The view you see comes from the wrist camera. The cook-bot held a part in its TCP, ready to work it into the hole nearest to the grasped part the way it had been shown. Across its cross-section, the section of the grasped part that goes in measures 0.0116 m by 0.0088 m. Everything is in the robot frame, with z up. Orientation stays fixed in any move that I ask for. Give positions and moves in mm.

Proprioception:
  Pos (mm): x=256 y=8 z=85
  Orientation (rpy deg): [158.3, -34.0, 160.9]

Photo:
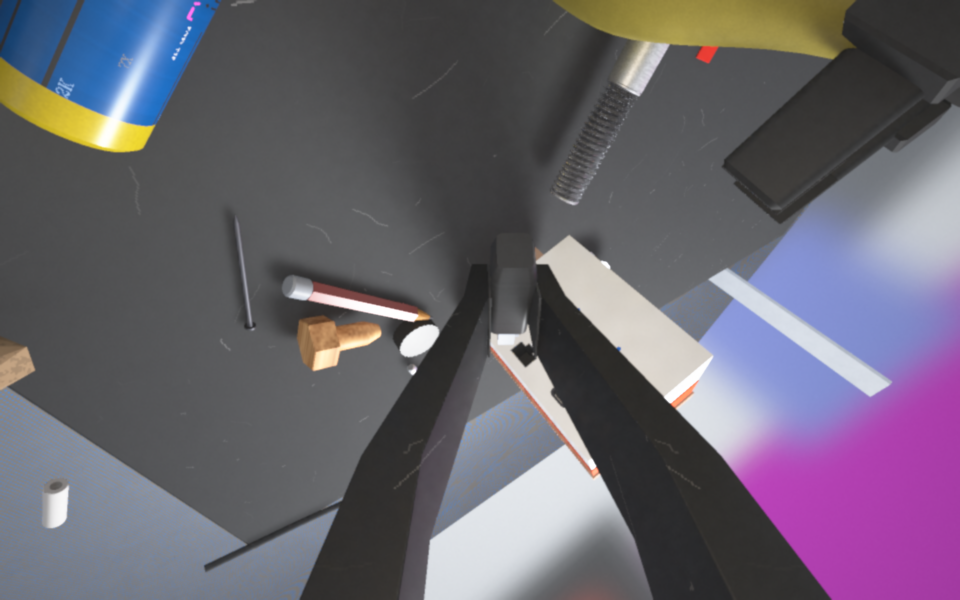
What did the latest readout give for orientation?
[158.3, -34.0, 160.9]

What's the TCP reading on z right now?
85

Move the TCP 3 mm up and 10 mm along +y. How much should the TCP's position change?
x=0 y=10 z=3
